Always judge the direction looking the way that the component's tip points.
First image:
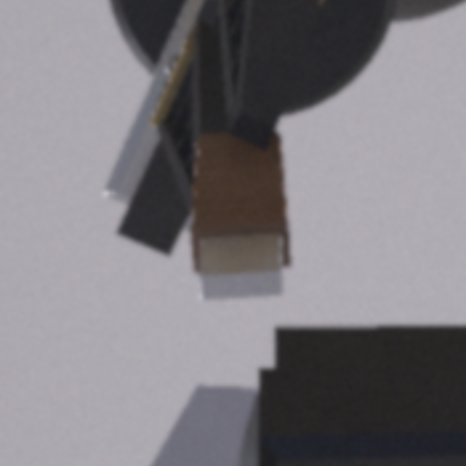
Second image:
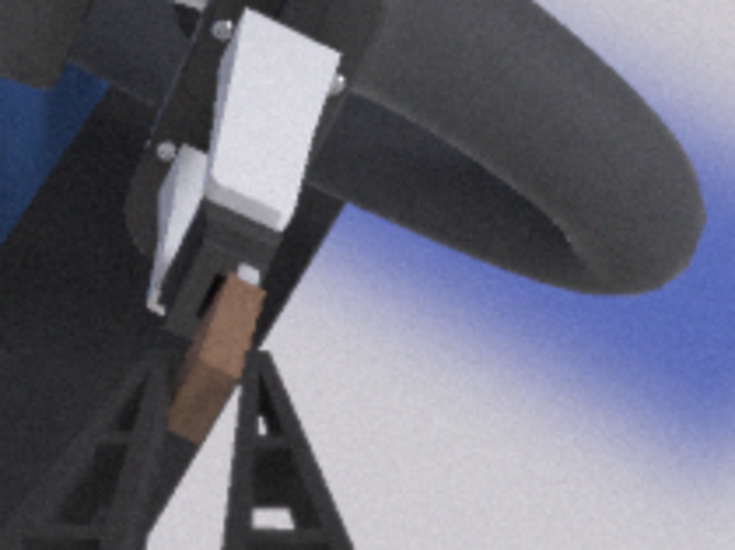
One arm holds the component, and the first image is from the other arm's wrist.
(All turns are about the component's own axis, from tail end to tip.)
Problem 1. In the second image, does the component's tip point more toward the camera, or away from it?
away
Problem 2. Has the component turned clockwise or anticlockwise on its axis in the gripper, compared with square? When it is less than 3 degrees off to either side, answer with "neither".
clockwise
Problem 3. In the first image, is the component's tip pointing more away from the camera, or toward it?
toward
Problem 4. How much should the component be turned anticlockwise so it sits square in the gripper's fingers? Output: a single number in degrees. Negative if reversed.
+29
